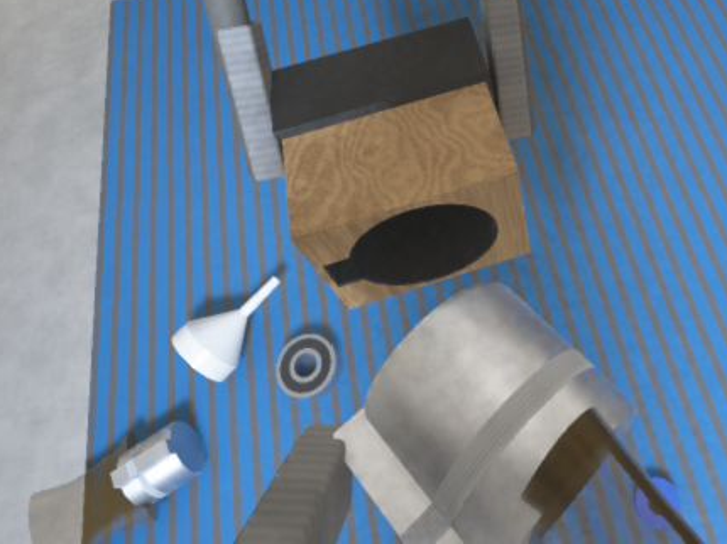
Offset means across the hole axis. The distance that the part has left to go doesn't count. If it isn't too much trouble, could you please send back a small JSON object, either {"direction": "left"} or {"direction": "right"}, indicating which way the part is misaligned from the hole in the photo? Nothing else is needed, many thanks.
{"direction": "left"}

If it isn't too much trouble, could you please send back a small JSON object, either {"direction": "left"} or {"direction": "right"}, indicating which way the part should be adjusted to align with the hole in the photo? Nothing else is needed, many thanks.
{"direction": "right"}

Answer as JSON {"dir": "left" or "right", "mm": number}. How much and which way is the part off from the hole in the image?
{"dir": "left", "mm": 2.0}

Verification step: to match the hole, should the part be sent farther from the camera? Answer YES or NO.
YES

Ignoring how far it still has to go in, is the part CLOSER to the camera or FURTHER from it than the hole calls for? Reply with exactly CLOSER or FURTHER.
CLOSER

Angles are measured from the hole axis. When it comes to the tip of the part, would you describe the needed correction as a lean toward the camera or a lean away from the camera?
Toward

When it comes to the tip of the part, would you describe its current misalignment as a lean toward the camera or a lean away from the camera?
Away

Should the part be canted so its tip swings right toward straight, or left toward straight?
Right

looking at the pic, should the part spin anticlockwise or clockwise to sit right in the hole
anticlockwise

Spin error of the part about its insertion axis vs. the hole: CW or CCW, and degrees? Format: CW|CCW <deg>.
CW 8
